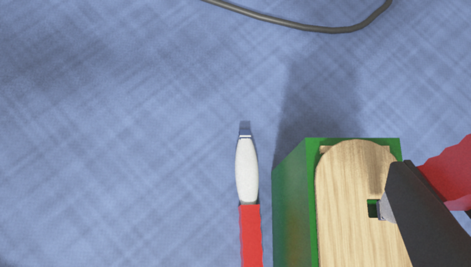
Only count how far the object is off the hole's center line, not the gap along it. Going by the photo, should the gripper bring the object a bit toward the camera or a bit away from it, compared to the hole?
A bit away from the camera, 1 mm.
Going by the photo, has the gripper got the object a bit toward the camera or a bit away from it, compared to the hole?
A bit toward the camera, 1 mm.
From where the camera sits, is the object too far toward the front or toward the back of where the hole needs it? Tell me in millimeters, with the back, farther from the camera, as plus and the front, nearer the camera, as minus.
-1 mm
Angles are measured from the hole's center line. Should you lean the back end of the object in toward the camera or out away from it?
away
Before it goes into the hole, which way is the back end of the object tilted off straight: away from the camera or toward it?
The back end is tilted 2.5° toward the camera.
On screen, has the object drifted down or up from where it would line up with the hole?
Down
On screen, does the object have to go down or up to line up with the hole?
Up
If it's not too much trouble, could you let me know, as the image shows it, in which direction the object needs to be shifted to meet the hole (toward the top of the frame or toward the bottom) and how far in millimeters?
Toward the top of the frame, 2 mm
